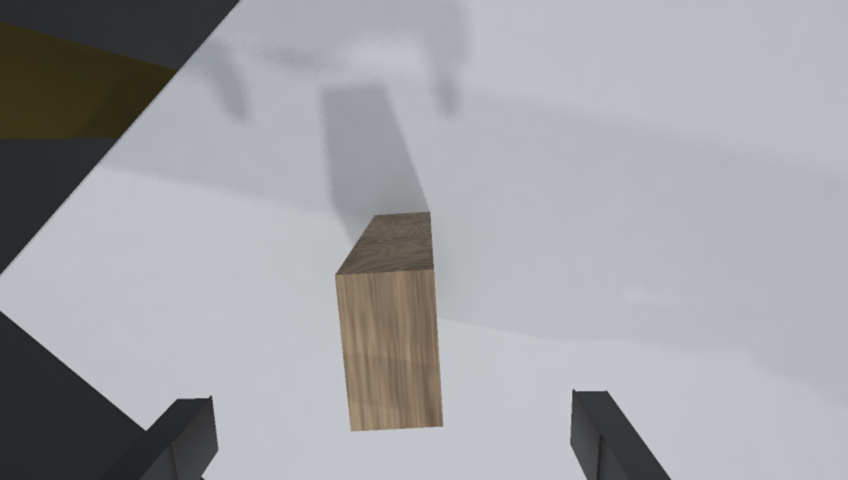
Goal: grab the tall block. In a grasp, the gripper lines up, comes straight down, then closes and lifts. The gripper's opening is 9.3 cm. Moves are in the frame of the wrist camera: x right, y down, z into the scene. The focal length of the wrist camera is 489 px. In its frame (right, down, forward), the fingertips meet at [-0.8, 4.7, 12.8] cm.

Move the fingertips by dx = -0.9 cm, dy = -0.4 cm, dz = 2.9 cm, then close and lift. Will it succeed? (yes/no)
no

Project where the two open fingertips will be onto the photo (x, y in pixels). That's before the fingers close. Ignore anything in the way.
[225, 376] and [515, 370]

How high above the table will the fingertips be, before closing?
13.7 cm
